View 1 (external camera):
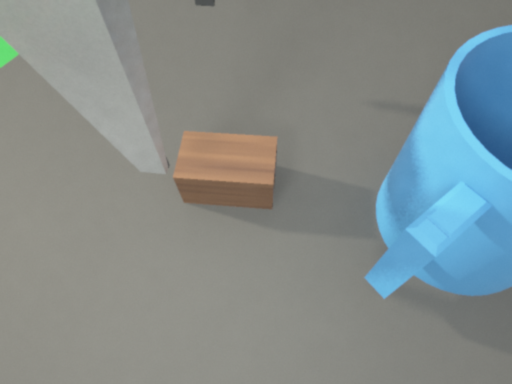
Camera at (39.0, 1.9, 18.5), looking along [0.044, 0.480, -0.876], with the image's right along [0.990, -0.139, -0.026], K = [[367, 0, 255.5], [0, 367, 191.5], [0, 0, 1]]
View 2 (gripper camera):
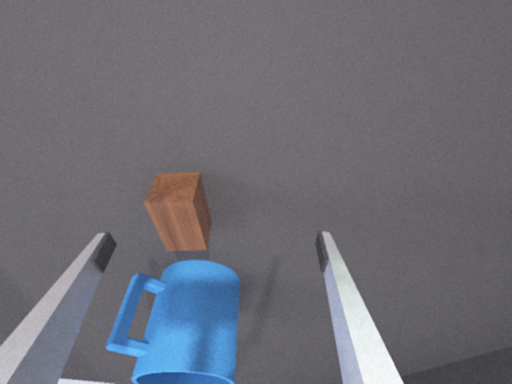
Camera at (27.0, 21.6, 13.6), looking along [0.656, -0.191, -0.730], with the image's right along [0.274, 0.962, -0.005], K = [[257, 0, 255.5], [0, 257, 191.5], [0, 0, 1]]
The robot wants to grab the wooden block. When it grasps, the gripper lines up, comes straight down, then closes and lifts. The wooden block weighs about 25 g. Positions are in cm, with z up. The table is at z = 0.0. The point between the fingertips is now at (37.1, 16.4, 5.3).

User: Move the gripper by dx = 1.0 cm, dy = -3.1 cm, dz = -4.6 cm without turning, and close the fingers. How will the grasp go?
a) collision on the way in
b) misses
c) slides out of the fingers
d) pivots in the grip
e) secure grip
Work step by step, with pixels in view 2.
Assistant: Open fingertips: (113, 200) and (263, 199)
Their height above the table: 0.7 cm
Way in: clear.
The fingers overlap it by 2.1 cm from their tips.
Width at the pads: 2.9 cm
Once gripped, the pads press on it head-on.
Weight: about 25 g
Center of mass: (182, 213), 0.6 cm horizontally from the middle of where it's gripped
The pads can hold that.
Answer: e
